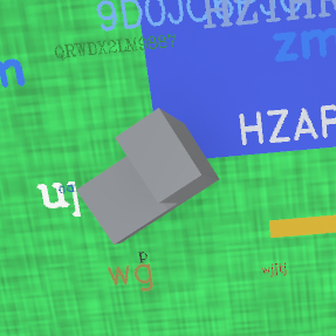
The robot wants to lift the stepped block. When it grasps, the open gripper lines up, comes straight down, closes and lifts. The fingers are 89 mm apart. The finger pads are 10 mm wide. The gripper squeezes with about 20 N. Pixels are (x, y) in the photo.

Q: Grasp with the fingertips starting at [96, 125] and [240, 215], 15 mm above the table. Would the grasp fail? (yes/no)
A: no
